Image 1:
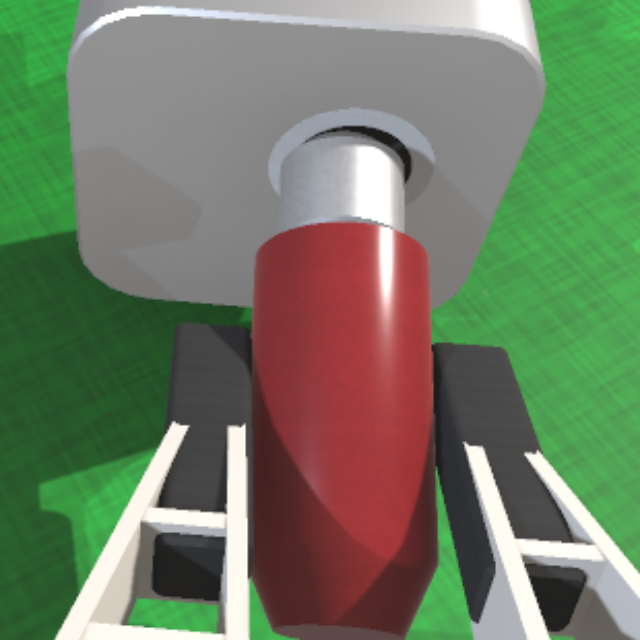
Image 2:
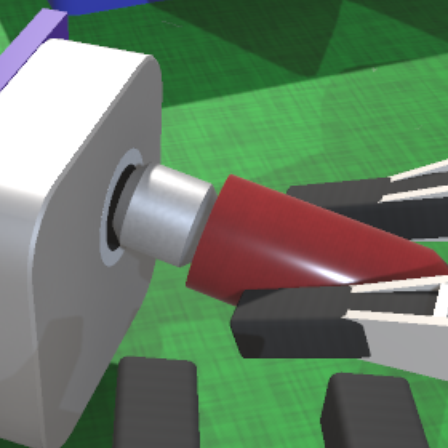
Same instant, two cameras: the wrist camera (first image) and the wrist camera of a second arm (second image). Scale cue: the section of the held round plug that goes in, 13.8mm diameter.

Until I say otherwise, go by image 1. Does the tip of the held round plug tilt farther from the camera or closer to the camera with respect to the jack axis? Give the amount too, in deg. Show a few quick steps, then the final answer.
If it were straight, the held round plug would be seen about 46° from end-on
It's seen about 57° from end-on
Its back end leans 57 - 46 = 11° farther from the camera, so its tip points closer to the camera
=> 11° closer

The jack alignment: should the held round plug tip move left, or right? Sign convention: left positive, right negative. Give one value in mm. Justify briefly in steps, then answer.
Tip at (341, 155), jack at (350, 168)
Gap along the axis ≈ 1.1 mm
Pushed straight in, it lands at (341, 148)
Its miss has a component of 8.5 px left
Scale that way ≈ 8.74 px/mm
Offset = 8.5 / 8.74 = 1.0 mm
=> -1.0

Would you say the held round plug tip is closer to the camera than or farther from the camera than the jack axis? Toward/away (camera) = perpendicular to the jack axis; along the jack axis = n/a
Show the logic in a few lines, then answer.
Image 1: tip at (341, 155), jack at (350, 168)
Image 2: tip at (124, 198), jack at (122, 207)
Let g be the gap along the axis, d the offset away from image 1's camera, and s the offset to the right in image 1
s ≈ -1.0 mm
In image 1 it looks -1.6 mm out along the axis: 0.73 g + 0.68 d = -1.6
In image 2 it looks 0.1 mm out along the axis: 0.96 g + 0.22 d + 0.18 s = 0.1
Solving: g = 1.1 mm, d = -3.5 mm
=> closer

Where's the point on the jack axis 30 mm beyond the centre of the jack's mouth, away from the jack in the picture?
(356, 387)

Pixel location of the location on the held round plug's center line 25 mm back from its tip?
(339, 357)

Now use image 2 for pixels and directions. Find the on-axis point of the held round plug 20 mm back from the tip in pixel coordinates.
(245, 245)

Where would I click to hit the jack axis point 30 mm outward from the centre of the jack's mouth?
(307, 250)

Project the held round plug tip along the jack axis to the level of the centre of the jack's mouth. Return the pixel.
(118, 197)

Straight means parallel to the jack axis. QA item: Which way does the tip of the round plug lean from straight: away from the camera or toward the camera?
The tip leans 7° toward the camera.

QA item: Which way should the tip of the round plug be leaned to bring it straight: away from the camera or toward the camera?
The tip should be leaned 7° away from the camera.

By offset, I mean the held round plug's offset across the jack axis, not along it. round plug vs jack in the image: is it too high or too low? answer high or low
high
